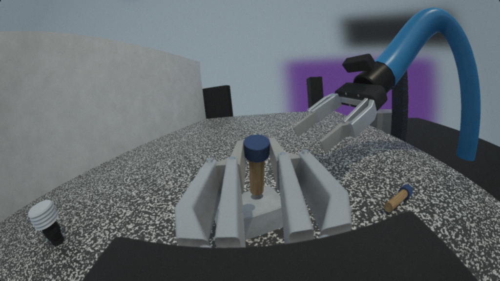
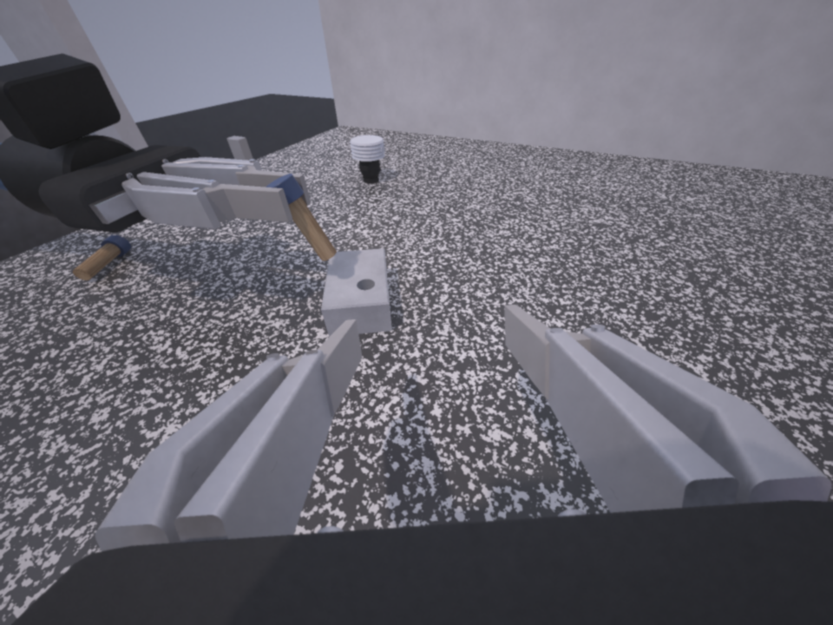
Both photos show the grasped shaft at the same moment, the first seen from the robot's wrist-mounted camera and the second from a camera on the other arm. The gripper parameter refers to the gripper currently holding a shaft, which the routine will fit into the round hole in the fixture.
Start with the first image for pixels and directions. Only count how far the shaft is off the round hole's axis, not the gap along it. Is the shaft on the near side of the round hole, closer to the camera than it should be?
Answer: Yes
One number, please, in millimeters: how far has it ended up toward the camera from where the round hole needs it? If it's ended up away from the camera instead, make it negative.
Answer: +30.6 mm
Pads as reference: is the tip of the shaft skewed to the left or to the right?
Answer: Left
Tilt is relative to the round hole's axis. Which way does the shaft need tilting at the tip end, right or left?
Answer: Right
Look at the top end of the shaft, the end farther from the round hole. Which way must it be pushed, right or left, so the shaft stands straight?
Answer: Left
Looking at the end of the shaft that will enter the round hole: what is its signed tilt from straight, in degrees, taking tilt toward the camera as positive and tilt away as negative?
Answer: -21°
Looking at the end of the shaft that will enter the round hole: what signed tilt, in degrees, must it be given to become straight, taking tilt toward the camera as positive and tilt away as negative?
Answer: 21°
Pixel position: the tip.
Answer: (256, 190)
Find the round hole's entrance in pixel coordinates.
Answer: (256, 196)
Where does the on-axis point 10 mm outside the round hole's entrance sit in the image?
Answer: (256, 190)
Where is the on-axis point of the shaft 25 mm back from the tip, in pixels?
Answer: (256, 175)
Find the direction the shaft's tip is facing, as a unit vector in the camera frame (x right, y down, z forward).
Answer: [0.02, 0.81, 0.58]
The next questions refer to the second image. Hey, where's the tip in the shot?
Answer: (328, 255)
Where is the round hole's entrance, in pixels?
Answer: (365, 284)
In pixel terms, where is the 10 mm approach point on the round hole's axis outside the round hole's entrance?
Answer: (364, 275)
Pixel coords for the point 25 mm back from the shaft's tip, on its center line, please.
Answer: (312, 231)
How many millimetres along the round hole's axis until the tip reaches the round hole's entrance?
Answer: 27.8 mm
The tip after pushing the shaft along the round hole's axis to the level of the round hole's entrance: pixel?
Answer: (334, 280)
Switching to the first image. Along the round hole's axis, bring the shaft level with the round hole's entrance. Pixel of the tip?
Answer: (258, 209)
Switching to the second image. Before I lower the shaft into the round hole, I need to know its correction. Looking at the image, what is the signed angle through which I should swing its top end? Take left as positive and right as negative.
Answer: -20°
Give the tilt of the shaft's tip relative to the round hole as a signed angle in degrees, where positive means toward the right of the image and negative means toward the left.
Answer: +20°
